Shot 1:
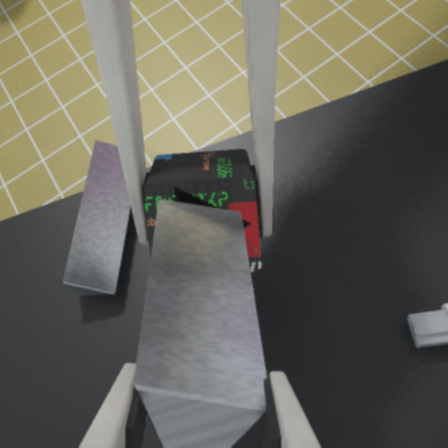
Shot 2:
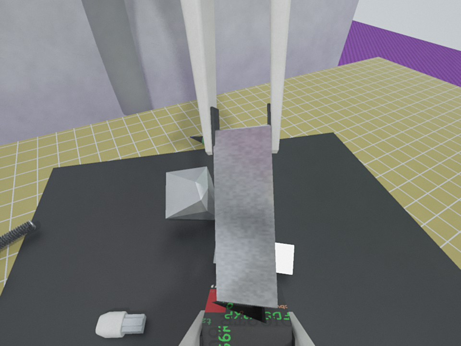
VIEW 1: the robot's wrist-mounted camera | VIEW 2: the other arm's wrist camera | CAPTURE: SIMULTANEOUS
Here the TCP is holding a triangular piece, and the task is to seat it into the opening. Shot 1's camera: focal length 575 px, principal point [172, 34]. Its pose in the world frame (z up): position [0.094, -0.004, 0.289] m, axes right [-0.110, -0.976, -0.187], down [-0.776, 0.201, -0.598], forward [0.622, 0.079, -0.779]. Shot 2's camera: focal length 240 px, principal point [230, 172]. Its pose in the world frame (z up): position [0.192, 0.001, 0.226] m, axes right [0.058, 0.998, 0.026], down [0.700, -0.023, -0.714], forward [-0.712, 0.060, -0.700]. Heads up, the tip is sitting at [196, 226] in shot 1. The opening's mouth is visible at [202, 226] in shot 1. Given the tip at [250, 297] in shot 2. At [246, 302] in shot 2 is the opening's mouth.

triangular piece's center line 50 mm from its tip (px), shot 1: [196, 343]
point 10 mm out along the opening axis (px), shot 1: [202, 240]
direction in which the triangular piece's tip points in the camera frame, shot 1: [0.04, -0.19, 0.98]
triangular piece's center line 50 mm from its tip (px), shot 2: [246, 181]
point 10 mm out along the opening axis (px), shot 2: [245, 280]
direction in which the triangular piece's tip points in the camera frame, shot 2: [0.03, 1.00, -0.07]
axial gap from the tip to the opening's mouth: 0.32 cm
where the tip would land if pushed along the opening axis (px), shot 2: [250, 304]
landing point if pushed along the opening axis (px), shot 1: [196, 222]
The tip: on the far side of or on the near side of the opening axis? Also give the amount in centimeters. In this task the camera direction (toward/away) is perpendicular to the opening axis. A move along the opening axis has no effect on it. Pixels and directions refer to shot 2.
near side, 0.15 cm
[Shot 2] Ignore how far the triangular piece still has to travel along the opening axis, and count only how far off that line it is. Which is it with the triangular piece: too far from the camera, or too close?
Too close to the camera, 1.5 mm.
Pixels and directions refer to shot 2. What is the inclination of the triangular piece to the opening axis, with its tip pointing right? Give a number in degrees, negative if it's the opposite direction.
1
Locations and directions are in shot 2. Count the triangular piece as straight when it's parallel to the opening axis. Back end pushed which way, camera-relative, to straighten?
Toward the camera.
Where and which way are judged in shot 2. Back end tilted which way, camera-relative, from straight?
Away from the camera.
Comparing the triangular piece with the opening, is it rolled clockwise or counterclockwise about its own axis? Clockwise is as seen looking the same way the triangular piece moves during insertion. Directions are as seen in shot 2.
counterclockwise
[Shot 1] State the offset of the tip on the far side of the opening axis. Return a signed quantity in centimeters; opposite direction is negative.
-0.12
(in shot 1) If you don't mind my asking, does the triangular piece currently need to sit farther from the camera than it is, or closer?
farther
